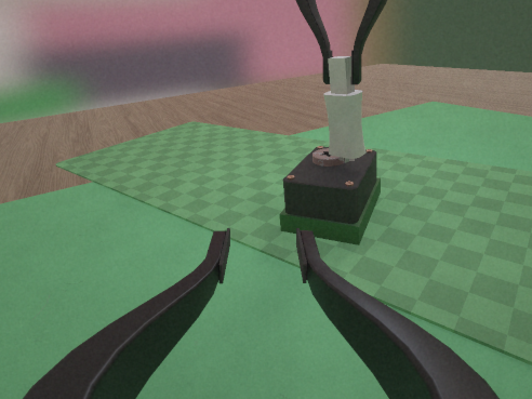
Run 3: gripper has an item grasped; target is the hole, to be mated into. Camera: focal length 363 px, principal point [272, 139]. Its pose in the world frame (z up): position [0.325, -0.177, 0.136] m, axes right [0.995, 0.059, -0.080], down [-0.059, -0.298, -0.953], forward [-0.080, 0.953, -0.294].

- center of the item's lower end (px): [347, 159]
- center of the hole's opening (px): [328, 153]
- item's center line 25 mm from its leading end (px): [345, 125]
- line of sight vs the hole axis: 70°
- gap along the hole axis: 0 mm
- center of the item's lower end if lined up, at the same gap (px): [328, 153]
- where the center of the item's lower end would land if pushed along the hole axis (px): [347, 160]

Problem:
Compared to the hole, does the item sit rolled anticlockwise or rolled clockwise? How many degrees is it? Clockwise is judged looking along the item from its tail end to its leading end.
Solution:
Unclear from this view: probably between 24° clockwise and 8° anticlockwise. A closer look or another angle would help.

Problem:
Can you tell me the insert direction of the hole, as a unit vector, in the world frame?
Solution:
[0.00, 0.00, -1.00]

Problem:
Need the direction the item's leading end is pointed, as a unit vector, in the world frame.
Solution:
[0.05, 0.01, -1.00]

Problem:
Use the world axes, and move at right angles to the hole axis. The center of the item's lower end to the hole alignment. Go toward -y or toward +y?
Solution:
+y

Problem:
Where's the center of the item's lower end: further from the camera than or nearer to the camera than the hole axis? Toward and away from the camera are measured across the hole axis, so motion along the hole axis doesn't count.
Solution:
nearer

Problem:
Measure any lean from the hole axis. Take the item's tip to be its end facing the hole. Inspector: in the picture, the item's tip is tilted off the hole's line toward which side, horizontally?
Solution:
Right

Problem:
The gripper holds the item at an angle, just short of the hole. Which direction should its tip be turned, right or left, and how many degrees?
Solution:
Left, 3 degrees

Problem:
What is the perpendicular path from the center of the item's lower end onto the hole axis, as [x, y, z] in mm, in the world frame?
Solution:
[-11.5, 16.3, 0.0]
